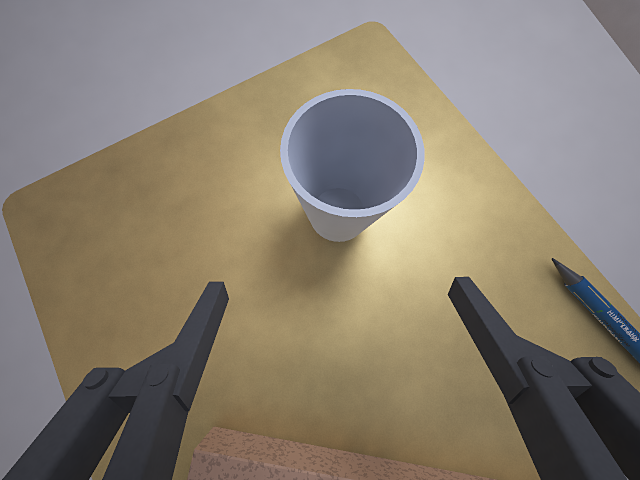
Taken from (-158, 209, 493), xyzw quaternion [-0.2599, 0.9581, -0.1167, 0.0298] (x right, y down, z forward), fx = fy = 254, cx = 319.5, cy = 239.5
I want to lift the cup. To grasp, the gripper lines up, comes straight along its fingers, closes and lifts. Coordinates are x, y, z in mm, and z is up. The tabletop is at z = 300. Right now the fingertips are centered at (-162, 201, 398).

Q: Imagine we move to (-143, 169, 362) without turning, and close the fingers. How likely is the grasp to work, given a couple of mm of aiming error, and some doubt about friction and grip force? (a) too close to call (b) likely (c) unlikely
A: c
